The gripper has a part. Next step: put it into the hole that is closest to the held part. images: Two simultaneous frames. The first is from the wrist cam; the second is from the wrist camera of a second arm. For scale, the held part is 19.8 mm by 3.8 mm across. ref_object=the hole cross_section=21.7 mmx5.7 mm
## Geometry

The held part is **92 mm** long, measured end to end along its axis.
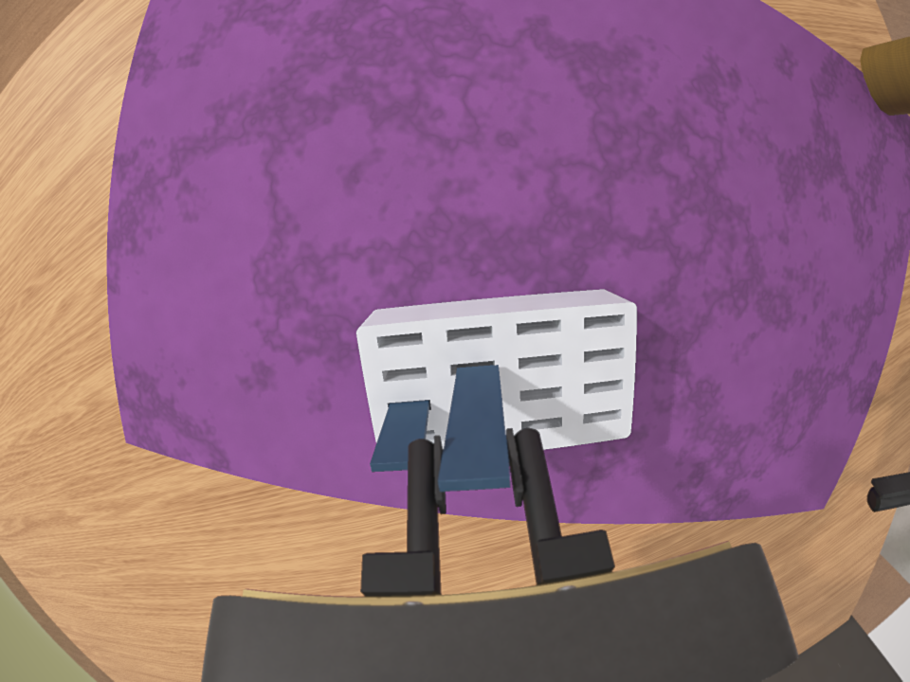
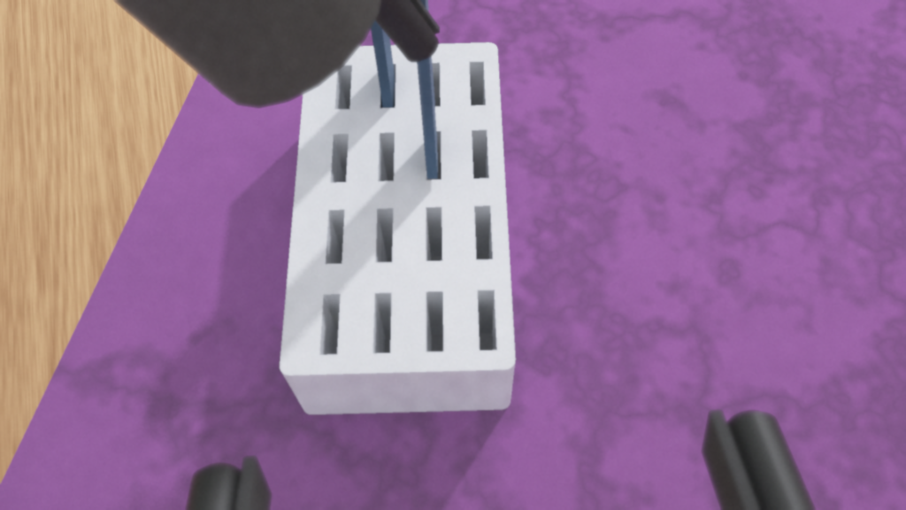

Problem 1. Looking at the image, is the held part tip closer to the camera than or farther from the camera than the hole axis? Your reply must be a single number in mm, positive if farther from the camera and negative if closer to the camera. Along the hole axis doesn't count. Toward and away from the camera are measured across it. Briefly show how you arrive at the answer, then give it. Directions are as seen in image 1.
Image 1: tip at (478, 369), hole at (472, 368)
Image 2: tip at (432, 157), hole at (433, 155)
Let g be the gap along the axis, d the offset away from image 1's camera, and s the offset to the right in image 1
s ≈ 2.5 mm
In image 1 it looks 1.2 mm out along the axis: 0.34 g + 0.94 d - 0.02 s = 1.2
In image 2 it looks -0.8 mm out along the axis: 0.58 g - 0.82 s = -0.8
Solving: g = 2.2 mm, d = 0.6 mm
So: 0.6
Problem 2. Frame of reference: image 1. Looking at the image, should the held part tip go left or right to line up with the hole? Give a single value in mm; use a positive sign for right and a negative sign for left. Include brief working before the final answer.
Tip at (478, 369), hole at (472, 368)
Gap along the axis ≈ 2.1 mm
Pushed straight in, it lands at (477, 368)
Its miss has a component of 5.1 px right
Scale that way ≈ 2.08 px/mm
Offset = 5.1 / 2.08 = 2.5 mm
So: -2.5
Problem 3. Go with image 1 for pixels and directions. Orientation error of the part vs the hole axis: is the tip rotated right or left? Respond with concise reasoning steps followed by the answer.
Tip at (478, 369)
50 mm back along its center line: (476, 417)
If it were straight, that would be at (486, 416)
The difference has a component of 9.3 px left
At about 2.74 px/mm, that's 9.3 / 2.74 = 3.4 mm
Its rear end leans asin(3.4 / 50) = 4° that way, so its tip points right
So: right
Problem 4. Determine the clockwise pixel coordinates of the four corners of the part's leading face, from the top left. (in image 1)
(457, 367), (498, 364), (499, 372), (457, 375)
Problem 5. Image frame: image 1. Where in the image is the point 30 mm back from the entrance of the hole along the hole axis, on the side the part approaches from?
(475, 392)
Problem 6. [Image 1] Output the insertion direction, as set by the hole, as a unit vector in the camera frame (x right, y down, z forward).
[-0.02, -0.28, 0.96]
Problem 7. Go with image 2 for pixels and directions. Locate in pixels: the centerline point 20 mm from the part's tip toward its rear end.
(429, 120)
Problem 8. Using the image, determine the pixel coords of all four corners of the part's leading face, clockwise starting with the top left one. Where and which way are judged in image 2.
(426, 136), (437, 136), (437, 178), (426, 179)
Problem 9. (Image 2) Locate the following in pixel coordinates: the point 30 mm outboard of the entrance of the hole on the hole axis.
(429, 103)
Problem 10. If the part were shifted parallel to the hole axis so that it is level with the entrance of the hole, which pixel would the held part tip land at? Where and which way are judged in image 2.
(432, 160)
